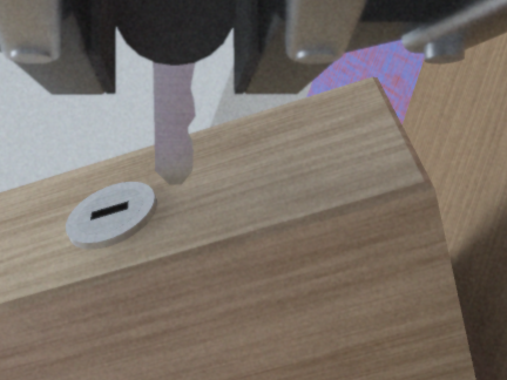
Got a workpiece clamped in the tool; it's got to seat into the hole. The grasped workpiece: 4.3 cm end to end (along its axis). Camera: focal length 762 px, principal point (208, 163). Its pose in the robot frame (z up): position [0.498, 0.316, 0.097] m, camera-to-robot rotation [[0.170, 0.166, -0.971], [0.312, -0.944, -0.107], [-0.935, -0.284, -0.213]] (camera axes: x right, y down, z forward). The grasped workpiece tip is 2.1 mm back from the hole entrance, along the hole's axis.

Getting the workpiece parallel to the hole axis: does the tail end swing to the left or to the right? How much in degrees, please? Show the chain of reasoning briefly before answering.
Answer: Leading end at (175, 181)
30 mm back along its center line: (174, 25)
If it were straight, that would be at (112, 35)
The difference has a component of 59.7 px to the right
At about 6.15 px/mm, that's 59.7 / 6.15 = 9.7 mm
Its tail end leans asin(9.7 / 30) = 19° that way, so its leading end points to the left
Final answer: 19° left
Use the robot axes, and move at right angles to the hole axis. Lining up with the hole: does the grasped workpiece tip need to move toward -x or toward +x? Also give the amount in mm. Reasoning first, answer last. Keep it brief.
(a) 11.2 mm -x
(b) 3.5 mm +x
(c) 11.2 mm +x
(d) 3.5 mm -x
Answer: Move to the right ≈ -13.3 mm, along [-0.01, 0.67, -0.74]
Move away from the viewer ≈ 3.8 mm, along [-0.95, 0.22, 0.21]
x: -13.3 × -0.01 + 3.8 × -0.95 = -3.5 mm
Final answer: d
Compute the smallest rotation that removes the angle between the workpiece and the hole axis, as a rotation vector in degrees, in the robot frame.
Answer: [18, -8, 0]
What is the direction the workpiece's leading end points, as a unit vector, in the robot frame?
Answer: [-0.37, -0.86, -0.34]
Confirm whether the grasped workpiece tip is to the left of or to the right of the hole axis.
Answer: Right
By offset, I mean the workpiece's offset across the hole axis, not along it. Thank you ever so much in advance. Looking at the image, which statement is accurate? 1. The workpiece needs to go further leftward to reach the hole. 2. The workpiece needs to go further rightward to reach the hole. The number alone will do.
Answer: 1
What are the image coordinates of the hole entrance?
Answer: (109, 210)
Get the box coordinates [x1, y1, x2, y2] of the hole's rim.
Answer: [90, 200, 129, 220]
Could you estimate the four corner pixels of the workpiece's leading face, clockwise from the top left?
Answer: (169, 177), (181, 177), (181, 184), (169, 184)
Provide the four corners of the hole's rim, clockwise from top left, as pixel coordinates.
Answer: (91, 212), (129, 200), (128, 209), (90, 220)
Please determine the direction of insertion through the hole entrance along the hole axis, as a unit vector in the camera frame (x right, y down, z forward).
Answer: [0.32, 0.80, 0.51]
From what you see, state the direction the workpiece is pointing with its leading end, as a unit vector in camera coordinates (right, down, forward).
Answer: [-0.02, 0.85, 0.53]
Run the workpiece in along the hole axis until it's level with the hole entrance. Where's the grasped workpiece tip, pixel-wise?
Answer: (179, 190)
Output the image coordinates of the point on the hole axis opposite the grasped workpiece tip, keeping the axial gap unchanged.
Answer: (105, 202)
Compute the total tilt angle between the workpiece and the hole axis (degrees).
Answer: 20
